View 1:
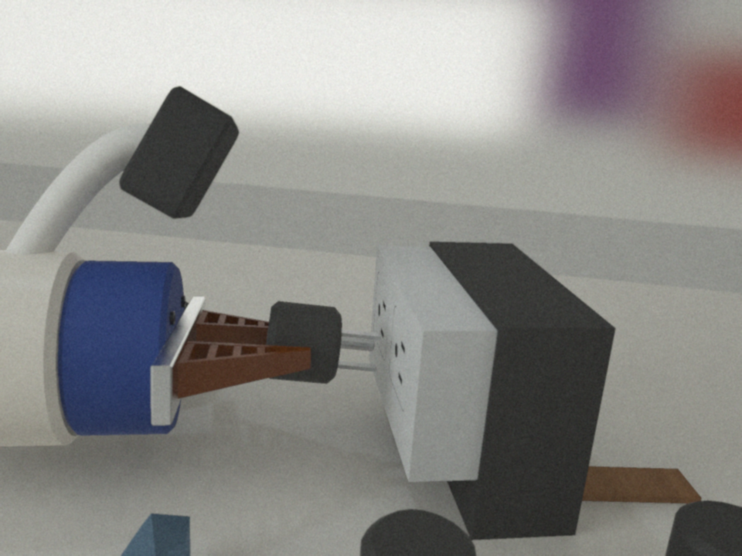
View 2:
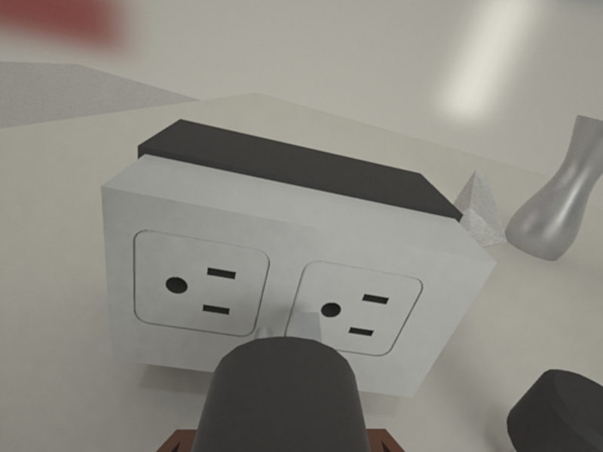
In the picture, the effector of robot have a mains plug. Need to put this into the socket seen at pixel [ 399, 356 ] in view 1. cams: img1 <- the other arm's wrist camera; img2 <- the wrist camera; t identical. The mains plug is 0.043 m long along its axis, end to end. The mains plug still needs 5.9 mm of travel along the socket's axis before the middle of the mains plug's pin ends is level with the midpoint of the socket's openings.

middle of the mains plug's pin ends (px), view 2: [286, 332]
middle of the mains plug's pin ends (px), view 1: [375, 349]
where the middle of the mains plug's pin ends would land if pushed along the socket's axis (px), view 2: [286, 316]
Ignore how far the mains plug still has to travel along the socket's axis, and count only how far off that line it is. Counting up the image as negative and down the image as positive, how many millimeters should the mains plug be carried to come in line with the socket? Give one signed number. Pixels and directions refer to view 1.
+3 mm
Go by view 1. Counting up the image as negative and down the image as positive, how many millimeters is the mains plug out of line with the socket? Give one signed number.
-3 mm
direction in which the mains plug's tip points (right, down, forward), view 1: [0.98, 0.11, 0.16]
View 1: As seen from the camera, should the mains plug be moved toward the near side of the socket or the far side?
near
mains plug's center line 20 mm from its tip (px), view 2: [283, 398]
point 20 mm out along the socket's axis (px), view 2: [364, 375]
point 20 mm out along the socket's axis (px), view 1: [346, 357]
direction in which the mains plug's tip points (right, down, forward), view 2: [-0.02, -0.39, 0.92]
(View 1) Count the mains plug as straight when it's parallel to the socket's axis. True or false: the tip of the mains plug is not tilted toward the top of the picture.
True
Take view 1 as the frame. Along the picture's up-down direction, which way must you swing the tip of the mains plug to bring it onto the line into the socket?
Upward
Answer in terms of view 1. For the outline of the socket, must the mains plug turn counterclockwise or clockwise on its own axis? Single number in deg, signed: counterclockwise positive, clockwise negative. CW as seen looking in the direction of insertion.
-11
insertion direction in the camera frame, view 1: [0.99, 0.02, 0.16]
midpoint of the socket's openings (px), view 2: [350, 313]
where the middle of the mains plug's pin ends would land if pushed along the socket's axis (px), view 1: [390, 349]
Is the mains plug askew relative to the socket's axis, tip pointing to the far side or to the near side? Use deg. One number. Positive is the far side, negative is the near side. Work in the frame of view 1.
1
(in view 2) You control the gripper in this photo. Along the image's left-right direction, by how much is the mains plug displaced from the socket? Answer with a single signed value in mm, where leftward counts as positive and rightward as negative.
+18 mm
